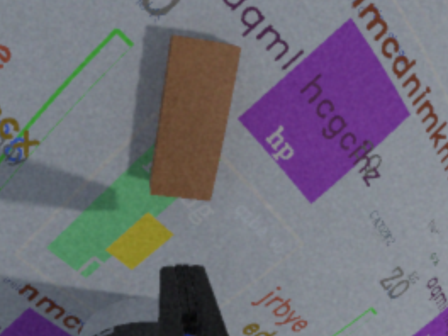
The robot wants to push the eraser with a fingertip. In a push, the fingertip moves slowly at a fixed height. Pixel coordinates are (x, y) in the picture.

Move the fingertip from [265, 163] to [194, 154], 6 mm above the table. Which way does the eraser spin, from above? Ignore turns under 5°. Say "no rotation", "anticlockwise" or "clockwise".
clockwise
